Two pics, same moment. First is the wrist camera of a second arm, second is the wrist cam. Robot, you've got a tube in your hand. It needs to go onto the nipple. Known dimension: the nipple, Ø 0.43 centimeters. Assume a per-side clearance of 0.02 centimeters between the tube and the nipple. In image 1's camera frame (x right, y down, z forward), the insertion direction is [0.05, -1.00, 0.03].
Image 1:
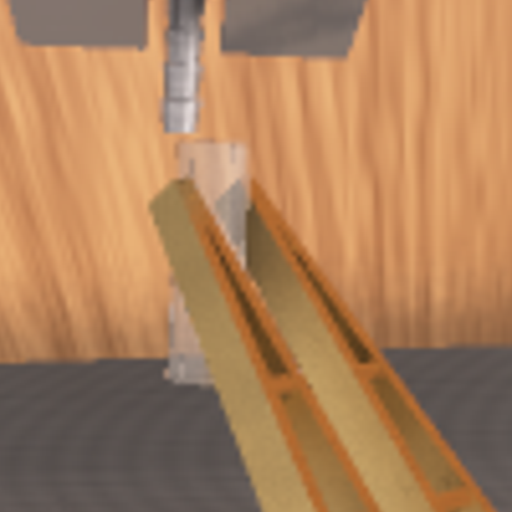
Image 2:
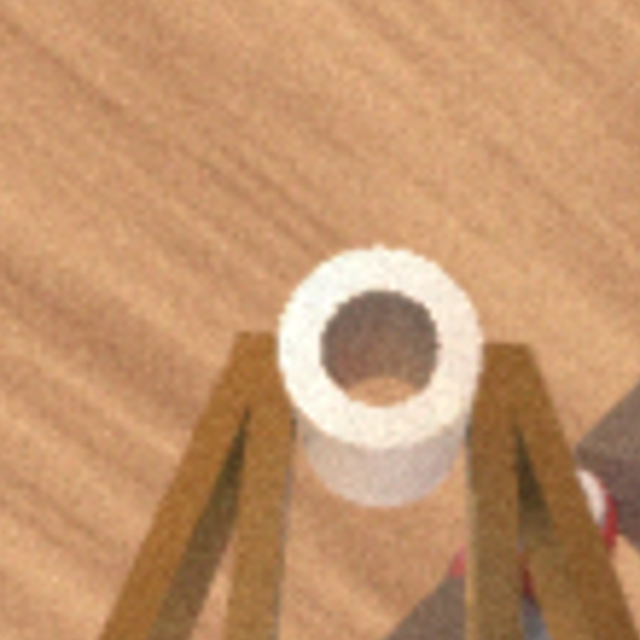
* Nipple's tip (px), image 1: (179, 133)
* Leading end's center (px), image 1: (213, 140)
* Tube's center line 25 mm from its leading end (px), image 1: (204, 374)
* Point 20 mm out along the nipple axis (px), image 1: (170, 330)
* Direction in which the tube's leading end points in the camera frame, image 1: [0.04, -1.00, 0.02]
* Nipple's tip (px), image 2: (567, 501)
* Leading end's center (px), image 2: (382, 425)
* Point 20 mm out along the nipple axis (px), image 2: (602, 455)
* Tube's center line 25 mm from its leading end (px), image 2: (380, 349)
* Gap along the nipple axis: 1 mm
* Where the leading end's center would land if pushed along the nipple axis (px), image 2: (382, 427)
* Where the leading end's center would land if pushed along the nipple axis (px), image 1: (213, 133)
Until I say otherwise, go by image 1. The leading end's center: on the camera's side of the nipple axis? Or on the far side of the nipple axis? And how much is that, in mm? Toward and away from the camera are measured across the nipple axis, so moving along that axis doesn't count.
Far side, 9 mm
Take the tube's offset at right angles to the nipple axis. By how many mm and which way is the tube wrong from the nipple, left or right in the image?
4 mm right
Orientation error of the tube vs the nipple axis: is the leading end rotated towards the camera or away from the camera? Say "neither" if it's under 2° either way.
neither
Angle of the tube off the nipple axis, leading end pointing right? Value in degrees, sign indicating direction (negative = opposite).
0
